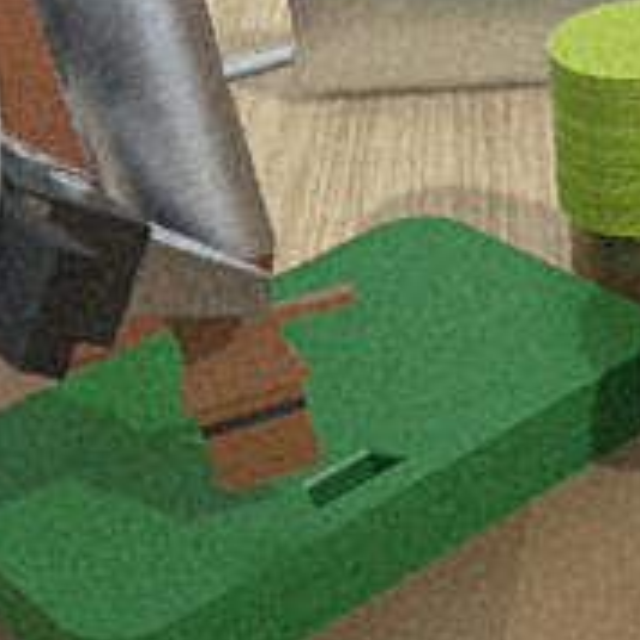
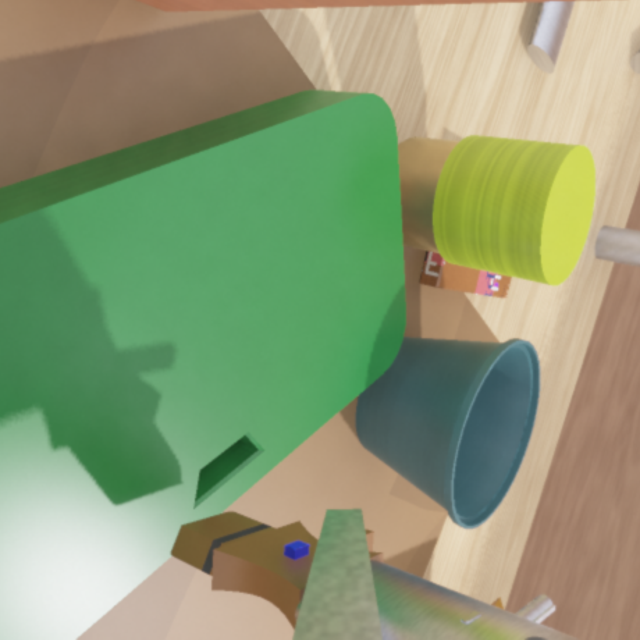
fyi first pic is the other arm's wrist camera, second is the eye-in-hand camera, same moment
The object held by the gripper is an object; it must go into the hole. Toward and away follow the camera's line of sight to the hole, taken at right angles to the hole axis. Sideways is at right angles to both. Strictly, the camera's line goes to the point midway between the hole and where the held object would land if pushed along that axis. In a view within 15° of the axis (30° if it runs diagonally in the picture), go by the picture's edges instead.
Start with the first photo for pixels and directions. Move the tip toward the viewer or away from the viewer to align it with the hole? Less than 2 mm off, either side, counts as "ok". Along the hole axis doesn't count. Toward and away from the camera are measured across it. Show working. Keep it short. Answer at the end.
The first photo: tip at x=271, y=471, hole at x=348, y=474
The second photo: tip at x=205, y=529, hole at x=227, y=464
Let g be the gap along the axis, d the offset away from the first photo's camera, and s the offset to the right in the first photo
s ≈ -10.9 mm
In the first photo it looks 2.3 mm out along the axis: 0.82 g + 0.57 d + 0.02 s = 2.3
In the second photo it looks 11.0 mm across the axis (down is positive): -0.91 d - 0.42 s = 11.0
Solving: g = 8.0 mm, d = -7.1 mm
Final answer: Away
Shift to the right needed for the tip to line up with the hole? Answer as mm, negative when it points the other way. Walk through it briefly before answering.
Tip at x=271, y=471, hole at x=348, y=474
Gap along the axis ≈ 7.9 mm
Pushed straight in, it lands at x=281, y=516
Its miss has a component of 74.3 px to the left
Scale that way ≈ 6.84 px/mm
Offset = 74.3 / 6.84 = 10.9 mm
Final answer: 10.9
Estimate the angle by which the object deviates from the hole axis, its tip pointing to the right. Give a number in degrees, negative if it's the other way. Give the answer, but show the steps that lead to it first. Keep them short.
Tip at x=271, y=471
50 mm back along its center line: x=155, y=112
If it were straight, that would be at x=190, y=126
The difference has a component of 33.2 px to the left
At about 8.35 px/mm, that's 33.2 / 8.35 = 4.0 mm
Its back end leans asin(4.0 / 50) = 5° that way, so its tip points to the right
Final answer: 5
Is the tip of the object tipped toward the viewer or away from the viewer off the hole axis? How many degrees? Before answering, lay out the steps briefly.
If it were straight, the object would be seen about 56° from end-on
It's seen about 65° from end-on
Its back end leans 65 - 56 = 9° away from the viewer, so its tip points toward the viewer
Final answer: 9° toward
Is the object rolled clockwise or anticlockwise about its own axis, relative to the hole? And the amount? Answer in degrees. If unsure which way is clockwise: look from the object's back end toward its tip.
26° clockwise
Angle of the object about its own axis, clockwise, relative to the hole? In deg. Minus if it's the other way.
26
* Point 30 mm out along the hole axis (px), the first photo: x=313, y=292
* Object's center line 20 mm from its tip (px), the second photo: x=290, y=567
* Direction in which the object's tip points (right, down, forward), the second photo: [-0.77, -0.06, 0.64]
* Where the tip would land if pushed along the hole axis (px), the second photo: x=175, y=510
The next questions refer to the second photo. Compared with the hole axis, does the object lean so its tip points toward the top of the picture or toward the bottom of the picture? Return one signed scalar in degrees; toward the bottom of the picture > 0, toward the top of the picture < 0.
6
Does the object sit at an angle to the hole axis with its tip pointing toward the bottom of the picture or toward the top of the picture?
Down
